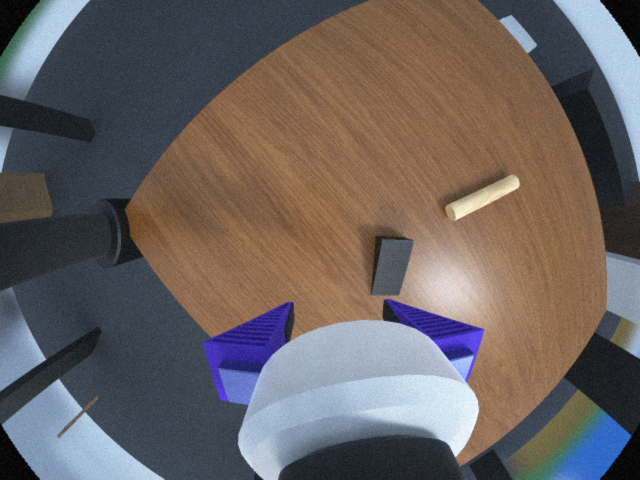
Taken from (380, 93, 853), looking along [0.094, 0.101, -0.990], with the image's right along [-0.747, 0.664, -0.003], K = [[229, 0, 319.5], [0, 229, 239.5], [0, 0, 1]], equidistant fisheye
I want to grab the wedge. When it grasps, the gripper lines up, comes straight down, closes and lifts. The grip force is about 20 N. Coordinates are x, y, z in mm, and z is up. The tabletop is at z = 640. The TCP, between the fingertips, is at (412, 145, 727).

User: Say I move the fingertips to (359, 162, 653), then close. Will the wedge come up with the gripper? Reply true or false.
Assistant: true

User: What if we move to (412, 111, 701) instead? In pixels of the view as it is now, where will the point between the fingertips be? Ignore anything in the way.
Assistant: (303, 260)

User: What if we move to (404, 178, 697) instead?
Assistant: (371, 315)
